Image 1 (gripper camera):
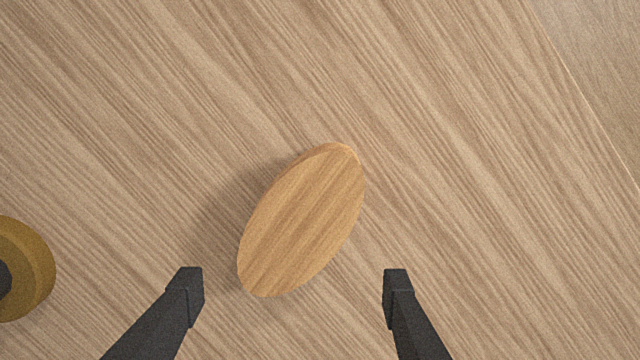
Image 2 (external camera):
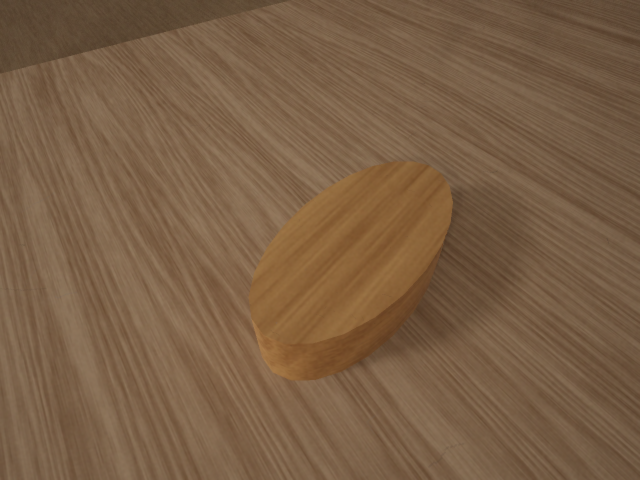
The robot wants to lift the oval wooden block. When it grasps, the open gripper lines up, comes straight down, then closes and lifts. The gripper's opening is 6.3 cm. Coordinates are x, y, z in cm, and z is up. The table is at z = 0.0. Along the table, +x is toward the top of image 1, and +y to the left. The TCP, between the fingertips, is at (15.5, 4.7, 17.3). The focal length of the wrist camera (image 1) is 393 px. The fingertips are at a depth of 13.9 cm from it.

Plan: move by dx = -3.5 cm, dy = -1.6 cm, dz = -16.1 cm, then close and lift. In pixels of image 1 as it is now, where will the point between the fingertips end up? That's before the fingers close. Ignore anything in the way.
(329, 216)

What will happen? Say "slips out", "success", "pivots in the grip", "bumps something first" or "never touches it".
bumps something first
